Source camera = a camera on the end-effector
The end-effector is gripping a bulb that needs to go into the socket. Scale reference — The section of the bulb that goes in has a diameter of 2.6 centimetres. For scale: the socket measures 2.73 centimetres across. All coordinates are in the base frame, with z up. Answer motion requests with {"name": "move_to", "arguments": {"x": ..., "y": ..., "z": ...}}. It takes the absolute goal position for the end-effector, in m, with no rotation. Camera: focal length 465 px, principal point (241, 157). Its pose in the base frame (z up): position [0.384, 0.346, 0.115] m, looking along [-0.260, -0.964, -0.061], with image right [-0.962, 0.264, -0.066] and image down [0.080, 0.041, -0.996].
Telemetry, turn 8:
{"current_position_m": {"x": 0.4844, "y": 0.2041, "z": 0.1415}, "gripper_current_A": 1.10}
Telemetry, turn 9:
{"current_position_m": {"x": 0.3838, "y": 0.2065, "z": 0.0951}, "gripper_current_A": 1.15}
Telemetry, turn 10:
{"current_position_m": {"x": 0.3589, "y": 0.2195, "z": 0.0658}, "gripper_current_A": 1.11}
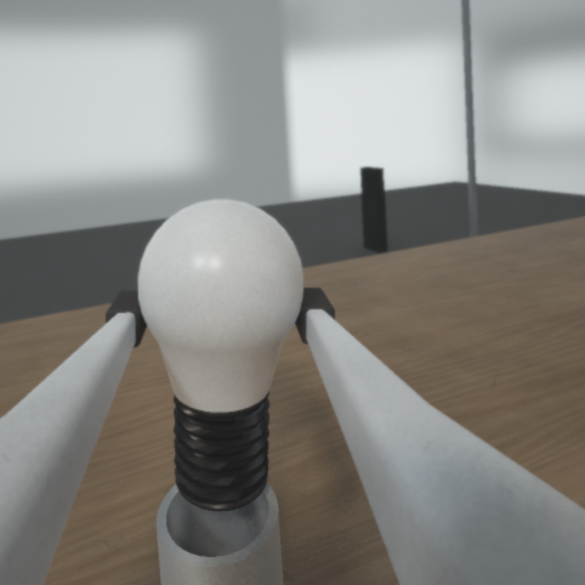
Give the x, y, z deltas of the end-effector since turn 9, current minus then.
{"x": -0.0249, "y": 0.0130, "z": -0.0293}
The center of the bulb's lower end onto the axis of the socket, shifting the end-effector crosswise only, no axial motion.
{"name": "move_to", "arguments": {"x": 0.3611, "y": 0.2218, "z": 0.0658}}
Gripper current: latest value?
1.11 A
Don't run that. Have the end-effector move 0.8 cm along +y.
{"name": "move_to", "arguments": {"x": 0.3589, "y": 0.2275, "z": 0.0658}}
